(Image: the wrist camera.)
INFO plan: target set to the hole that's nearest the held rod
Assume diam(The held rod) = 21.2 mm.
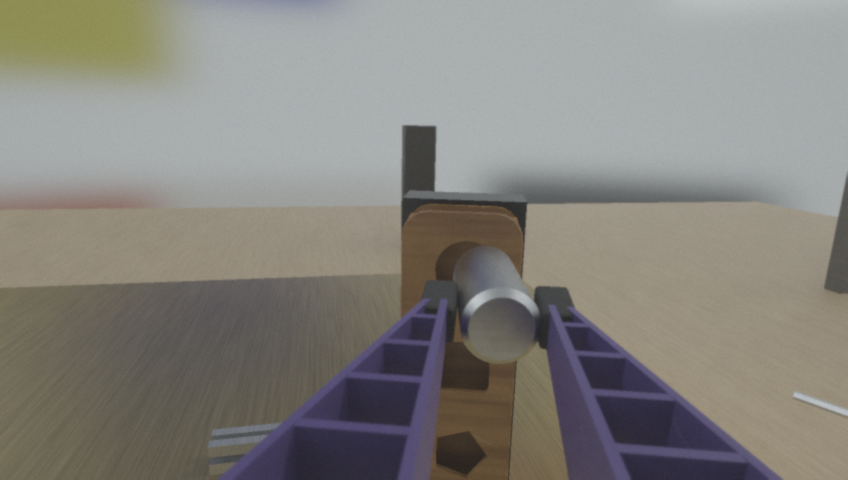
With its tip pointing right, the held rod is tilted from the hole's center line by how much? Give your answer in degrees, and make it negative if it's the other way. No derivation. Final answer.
-5

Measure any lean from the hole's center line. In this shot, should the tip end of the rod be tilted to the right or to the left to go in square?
It should be tilted to the right.

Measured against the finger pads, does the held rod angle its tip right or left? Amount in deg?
left, 5 deg

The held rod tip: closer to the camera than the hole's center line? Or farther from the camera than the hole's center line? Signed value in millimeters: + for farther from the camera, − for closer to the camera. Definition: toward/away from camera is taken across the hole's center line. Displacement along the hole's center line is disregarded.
-4

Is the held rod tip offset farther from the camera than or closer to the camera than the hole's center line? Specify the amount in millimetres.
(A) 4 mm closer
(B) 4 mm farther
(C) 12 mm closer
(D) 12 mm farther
A

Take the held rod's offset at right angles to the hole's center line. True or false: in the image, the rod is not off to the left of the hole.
True

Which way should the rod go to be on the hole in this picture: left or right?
left
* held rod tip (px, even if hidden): (483, 274)
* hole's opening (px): (466, 272)
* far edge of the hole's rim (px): (465, 302)
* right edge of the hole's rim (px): (498, 273)
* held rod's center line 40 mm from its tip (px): (497, 315)
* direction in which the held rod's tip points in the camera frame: [0.02, -0.22, 0.98]
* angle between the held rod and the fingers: 7 deg
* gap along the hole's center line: 14 mm
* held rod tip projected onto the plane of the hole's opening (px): (483, 263)
